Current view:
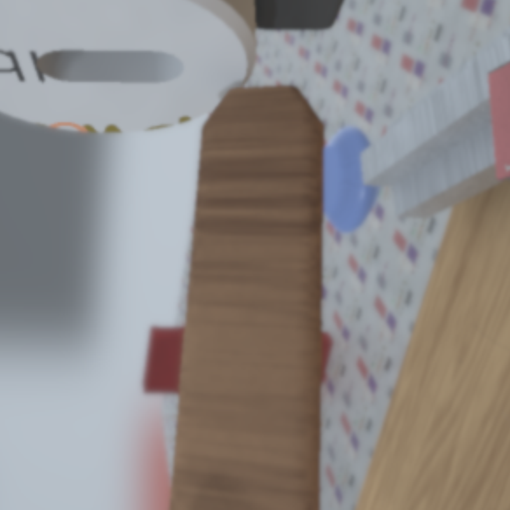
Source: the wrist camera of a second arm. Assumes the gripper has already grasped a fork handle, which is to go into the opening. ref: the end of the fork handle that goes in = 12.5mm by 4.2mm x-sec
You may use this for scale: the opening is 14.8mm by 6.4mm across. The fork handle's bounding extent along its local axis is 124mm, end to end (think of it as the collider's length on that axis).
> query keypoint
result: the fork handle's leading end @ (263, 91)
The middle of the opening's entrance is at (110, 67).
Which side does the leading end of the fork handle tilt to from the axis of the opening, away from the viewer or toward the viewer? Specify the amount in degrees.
toward, 2°

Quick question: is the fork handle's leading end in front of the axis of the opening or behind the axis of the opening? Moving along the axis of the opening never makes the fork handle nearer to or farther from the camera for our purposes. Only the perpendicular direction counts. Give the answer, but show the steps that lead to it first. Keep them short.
Leading end at (263, 91), opening at (110, 67)
Gap along the axis ≈ 1.3 mm
Pushed straight in, it lands at (262, 80)
Its miss has a component of 13.9 px away from the viewer
Scale that way ≈ 4.8 px/mm
Offset = 13.9 / 4.8 = 2.9 mm
=> behind

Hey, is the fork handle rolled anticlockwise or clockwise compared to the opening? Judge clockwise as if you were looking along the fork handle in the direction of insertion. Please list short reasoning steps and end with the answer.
Across its leading end, its midline runs from (228, 93) to (299, 89)
Matched to the opening, that would run from (227, 88) to (299, 94)
So it's rolled about 19° anticlockwise
=> anticlockwise

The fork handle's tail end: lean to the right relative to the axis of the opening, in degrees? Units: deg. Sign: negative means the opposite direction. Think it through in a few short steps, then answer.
Leading end at (263, 91)
30 mm back along its center line: (248, 403)
If it were straight, that would be at (280, 404)
The difference has a component of 31.0 px to the left
At about 11.66 px/mm, that's 31.0 / 11.66 = 2.7 mm
Its tail end leans asin(2.7 / 30) = 5° that way, so its leading end points to the right
=> -5
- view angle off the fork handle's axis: 64°
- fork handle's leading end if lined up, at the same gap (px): (110, 78)
